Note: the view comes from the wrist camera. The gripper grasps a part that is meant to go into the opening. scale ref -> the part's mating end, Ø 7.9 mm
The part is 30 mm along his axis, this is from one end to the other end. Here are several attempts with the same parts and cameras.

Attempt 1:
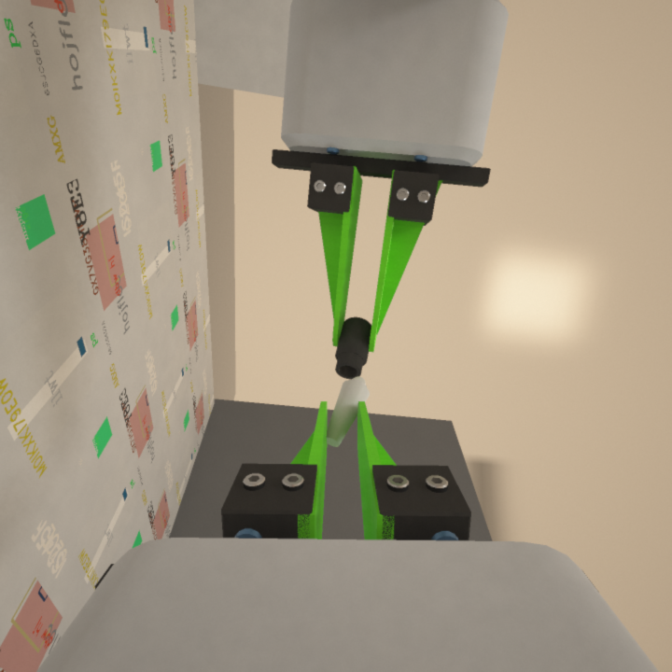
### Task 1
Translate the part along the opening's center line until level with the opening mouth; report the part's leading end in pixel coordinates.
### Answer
(362, 366)
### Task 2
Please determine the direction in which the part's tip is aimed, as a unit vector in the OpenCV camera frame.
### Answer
[0.39, -0.69, 0.61]

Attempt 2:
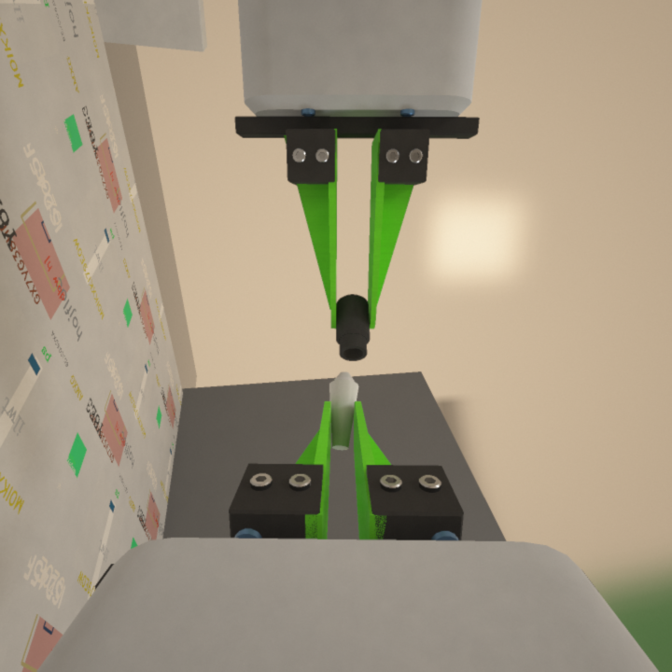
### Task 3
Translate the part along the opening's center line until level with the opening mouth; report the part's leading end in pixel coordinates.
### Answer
(344, 357)
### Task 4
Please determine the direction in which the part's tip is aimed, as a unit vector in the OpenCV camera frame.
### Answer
[0.06, -0.86, 0.51]

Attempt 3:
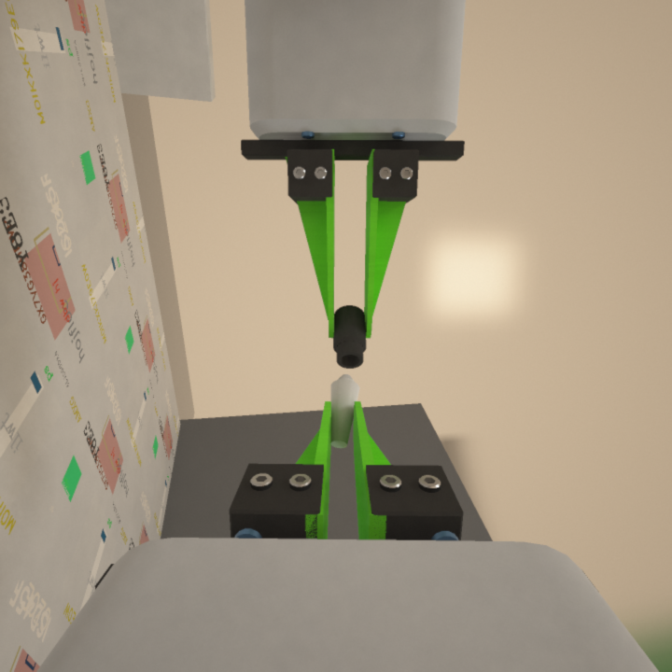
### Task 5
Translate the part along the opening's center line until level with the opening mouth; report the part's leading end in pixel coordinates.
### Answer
(346, 361)
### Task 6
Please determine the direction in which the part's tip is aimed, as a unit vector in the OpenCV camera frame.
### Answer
[0.10, -0.75, 0.65]

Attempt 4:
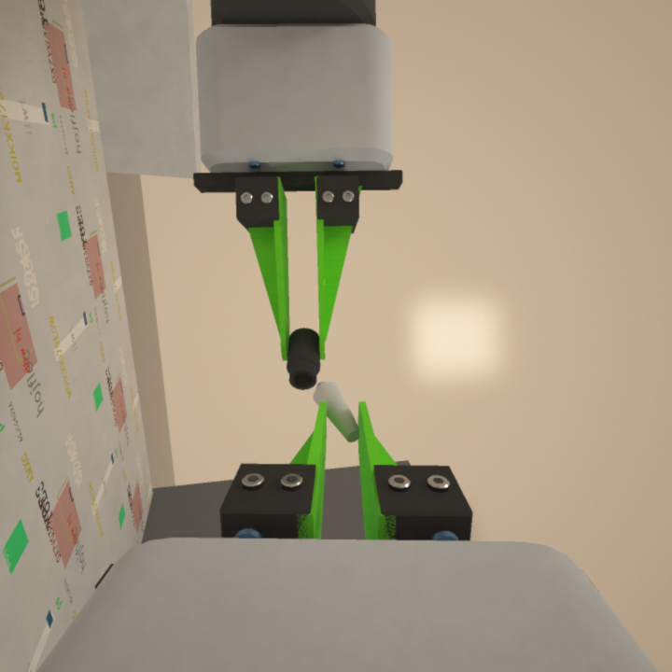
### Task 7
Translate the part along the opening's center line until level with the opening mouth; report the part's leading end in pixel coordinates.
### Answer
(321, 383)
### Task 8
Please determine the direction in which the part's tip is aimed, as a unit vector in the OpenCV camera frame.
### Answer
[-0.43, -0.52, 0.74]
